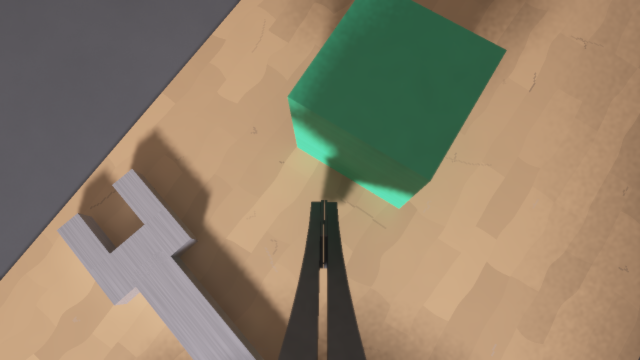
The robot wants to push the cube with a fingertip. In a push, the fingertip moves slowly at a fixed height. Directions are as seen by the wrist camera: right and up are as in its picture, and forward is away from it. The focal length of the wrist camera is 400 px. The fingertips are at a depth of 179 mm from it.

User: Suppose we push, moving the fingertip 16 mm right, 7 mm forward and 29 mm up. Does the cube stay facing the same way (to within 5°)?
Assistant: Yes.
